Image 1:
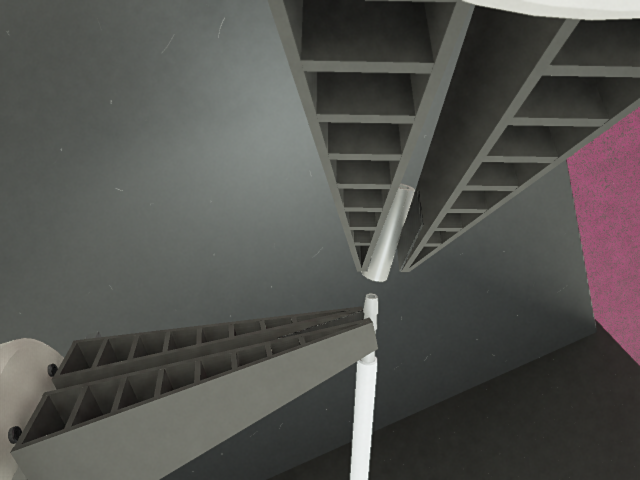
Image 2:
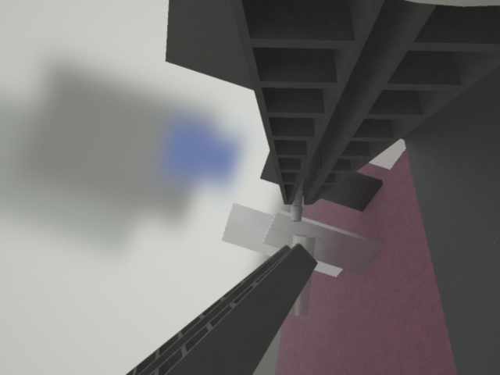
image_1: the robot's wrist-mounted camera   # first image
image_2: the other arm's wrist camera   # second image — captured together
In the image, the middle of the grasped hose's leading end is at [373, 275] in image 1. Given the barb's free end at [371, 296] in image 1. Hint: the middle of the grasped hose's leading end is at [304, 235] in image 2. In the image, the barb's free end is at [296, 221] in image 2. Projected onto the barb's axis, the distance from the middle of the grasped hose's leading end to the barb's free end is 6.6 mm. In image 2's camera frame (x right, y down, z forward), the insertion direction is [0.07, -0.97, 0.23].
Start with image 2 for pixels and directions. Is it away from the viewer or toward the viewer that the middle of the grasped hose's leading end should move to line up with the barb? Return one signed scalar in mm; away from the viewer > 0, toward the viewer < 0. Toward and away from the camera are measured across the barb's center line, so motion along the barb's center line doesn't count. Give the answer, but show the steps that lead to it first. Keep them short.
Image 2: leading end at [304, 235], barb at [296, 221]
Image 1: leading end at [373, 275], barb at [371, 296]
Let g be the gap along the axis, d the offset away from image 2's camera, and s the offset to the right in image 2
s ≈ 4.1 mm
In image 2 it looks 6.9 mm out along the axis: 0.99 g + 0.15 d = 6.9
In image 1 it looks 0.2 mm across the axis (right is positive): 0.85 d - 0.52 s = 0.2
Solving: g = 6.6 mm, d = 2.7 mm
=> -2.7

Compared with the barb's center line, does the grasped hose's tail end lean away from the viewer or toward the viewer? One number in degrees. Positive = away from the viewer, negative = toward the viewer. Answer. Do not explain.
11

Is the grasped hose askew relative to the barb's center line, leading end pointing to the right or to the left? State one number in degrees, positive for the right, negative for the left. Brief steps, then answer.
Leading end at [304, 235]
30 mm back along its center line: [298, 298]
If it were straight, that would be at [302, 300]
The difference has a component of 4.5 px to the left
At about 2.15 px/mm, that's 4.5 / 2.15 = 2.1 mm
Its tail end leans asin(2.1 / 30) = 4° that way, so its leading end points to the right
=> 4
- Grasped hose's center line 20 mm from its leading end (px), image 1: [388, 228]
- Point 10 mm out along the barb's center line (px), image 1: [373, 273]
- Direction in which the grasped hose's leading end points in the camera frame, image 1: [-0.22, 0.91, 0.35]
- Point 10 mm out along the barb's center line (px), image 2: [295, 242]
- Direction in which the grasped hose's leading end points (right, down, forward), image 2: [0.11, -0.99, 0.03]
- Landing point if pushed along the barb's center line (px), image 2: [304, 222]
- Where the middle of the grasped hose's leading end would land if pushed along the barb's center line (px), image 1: [372, 290]
